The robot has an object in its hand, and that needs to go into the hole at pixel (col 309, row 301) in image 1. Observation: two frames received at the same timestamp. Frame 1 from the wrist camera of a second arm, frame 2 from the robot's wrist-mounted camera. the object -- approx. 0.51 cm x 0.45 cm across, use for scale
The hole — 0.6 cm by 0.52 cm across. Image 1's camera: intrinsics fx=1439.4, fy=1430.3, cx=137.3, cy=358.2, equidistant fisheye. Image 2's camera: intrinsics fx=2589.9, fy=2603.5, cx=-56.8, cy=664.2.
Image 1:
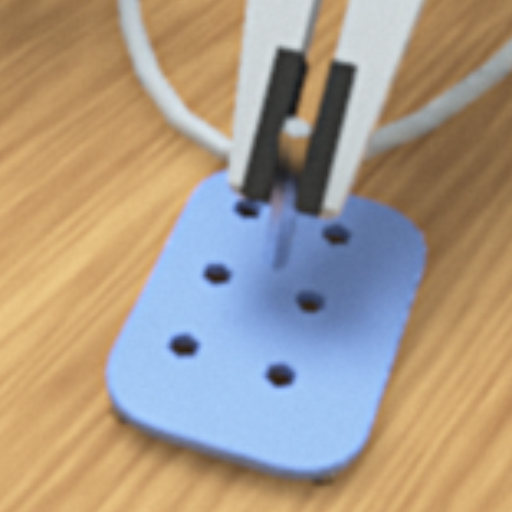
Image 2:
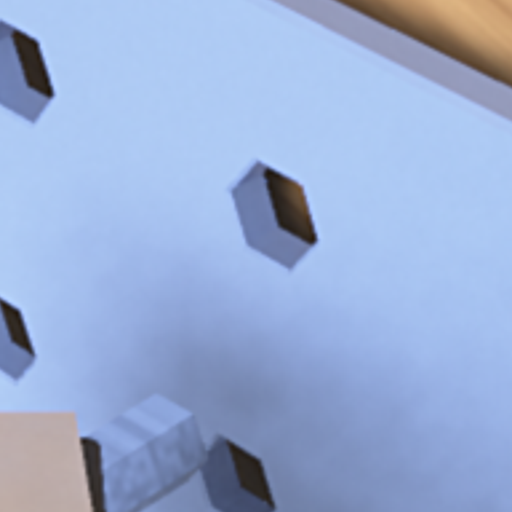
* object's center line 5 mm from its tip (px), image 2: (111,475)
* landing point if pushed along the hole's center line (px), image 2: (260,382)
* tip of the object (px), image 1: (275,260)
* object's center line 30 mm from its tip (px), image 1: (295,138)
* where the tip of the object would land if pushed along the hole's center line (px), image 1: (271,286)
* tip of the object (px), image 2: (175,435)
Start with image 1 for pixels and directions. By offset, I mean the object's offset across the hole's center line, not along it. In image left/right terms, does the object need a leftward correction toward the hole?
No
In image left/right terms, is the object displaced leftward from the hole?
Yes
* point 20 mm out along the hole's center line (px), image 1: (324,225)
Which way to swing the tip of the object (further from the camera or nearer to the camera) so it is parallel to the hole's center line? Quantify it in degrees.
0°
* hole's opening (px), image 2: (233,485)
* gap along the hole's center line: 6.9 mm
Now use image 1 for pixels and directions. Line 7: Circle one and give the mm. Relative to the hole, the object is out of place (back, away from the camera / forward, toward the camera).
Back, away from the camera, 2.0 mm
